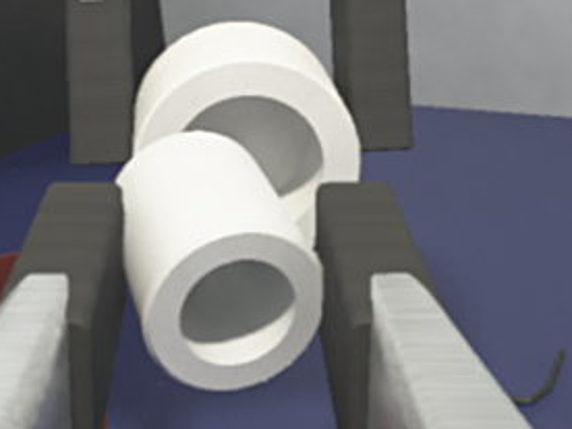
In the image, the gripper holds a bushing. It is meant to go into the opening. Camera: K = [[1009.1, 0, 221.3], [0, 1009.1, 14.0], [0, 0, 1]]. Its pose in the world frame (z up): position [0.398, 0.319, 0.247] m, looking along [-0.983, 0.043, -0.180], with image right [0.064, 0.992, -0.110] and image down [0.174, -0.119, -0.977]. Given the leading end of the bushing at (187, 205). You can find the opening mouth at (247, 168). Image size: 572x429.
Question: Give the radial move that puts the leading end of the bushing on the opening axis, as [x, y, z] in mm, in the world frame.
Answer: [0.0, 10.8, -0.2]
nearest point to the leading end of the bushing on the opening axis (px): (254, 197)
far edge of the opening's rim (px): (258, 237)

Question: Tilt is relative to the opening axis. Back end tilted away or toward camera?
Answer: away
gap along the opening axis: 11.8 mm

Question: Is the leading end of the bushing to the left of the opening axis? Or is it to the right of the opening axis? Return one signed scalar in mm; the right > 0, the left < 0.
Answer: -10.7

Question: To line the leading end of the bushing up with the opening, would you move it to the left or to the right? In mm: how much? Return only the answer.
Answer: 10.7 mm right
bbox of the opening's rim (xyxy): [170, 95, 323, 238]
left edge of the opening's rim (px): (171, 181)
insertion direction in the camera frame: [-0.07, -0.26, 0.96]
